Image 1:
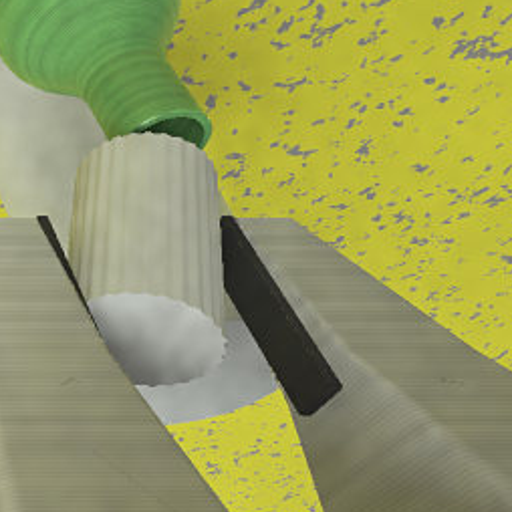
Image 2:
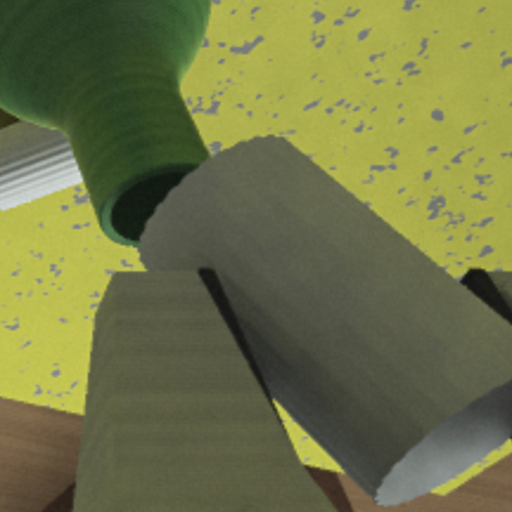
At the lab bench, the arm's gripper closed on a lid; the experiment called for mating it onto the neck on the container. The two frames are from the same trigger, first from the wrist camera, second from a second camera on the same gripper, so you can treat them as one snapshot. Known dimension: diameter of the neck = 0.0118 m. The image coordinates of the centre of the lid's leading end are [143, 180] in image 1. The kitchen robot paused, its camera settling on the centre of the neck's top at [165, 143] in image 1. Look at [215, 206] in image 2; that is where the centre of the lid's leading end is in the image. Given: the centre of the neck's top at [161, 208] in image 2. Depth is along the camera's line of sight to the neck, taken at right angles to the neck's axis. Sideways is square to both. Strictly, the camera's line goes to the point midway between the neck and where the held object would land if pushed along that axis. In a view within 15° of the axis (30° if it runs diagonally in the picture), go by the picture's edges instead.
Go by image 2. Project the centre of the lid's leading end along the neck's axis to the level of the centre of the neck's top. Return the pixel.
[203, 181]
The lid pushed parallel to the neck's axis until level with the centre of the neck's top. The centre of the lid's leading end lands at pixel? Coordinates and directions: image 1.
[133, 163]
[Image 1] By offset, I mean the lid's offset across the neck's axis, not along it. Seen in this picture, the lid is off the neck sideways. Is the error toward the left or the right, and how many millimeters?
Toward the left, 4.5 mm
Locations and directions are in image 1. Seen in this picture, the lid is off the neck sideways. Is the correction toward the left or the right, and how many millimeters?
Toward the right, 4.5 mm
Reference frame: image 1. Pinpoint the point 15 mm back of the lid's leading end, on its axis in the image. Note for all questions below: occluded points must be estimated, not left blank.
[141, 257]
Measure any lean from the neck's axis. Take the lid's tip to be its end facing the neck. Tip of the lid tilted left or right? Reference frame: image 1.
Right
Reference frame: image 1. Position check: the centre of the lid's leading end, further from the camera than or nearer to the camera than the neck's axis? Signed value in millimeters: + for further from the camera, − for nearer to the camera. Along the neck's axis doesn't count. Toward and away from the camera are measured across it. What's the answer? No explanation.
0.9
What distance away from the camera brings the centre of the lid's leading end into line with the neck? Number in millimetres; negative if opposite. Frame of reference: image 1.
-0.9
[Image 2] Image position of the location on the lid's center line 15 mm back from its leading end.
[336, 317]
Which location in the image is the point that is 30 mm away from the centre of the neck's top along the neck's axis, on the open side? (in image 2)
[271, 468]
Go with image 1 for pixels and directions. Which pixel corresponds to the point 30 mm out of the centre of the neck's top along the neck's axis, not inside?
[278, 321]
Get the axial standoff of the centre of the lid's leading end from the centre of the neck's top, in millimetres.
3.4
